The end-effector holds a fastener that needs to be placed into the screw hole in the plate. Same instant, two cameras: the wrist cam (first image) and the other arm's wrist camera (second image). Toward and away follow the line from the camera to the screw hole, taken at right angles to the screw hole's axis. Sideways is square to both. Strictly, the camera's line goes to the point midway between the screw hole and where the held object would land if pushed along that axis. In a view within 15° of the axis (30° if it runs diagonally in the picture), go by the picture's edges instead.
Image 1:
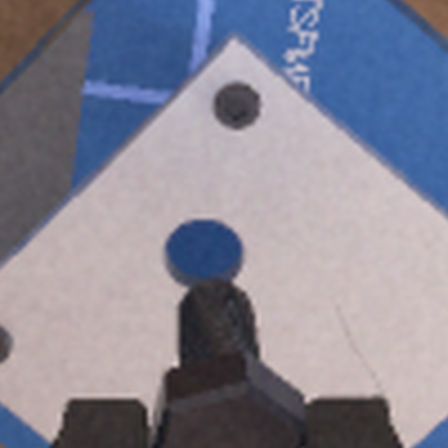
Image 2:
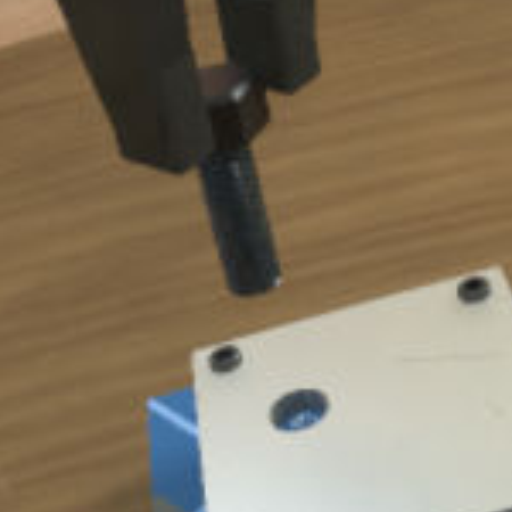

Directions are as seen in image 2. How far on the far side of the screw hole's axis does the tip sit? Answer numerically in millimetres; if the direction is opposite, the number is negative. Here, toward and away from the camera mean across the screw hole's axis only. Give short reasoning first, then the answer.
Image 2: tip at [255, 282], screw hole at [298, 409]
Image 1: tip at [215, 312], screw hole at [203, 255]
Let g be the gap along the axis, d the offset away from image 2's camera, and s the offset to the right in image 2
s ≈ -0.3 mm
In image 2 it looks 18.5 mm out along the axis: 0.78 g + 0.62 d = 18.5
In image 1 it looks 6.0 mm out along the axis: 0.38 g - 0.75 d + 0.54 s = 6.0
Solving: g = 21.6 mm, d = 2.7 mm
=> 2.7

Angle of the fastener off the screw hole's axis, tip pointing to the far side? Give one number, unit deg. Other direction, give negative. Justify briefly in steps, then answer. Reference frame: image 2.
Tip at [255, 282]
30 mm back along its center line: [206, 84]
If it were straight, that would be at [199, 88]
The difference has a component of 2.5 px to the far side
At about 3.1 px/mm, that's 2.5 / 3.1 = 0.8 mm
Its rear end leans asin(0.8 / 30) = 2° that way, so its tip points to the near side
=> -2

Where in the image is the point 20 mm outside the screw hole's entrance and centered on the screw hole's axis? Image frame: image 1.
[200, 326]

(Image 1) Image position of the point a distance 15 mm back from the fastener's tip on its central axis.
[221, 377]

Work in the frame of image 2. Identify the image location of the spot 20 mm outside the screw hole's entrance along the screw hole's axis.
[263, 300]

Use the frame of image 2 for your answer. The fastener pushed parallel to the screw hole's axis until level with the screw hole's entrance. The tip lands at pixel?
[293, 399]

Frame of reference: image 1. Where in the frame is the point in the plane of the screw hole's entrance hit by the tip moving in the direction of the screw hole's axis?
[216, 237]
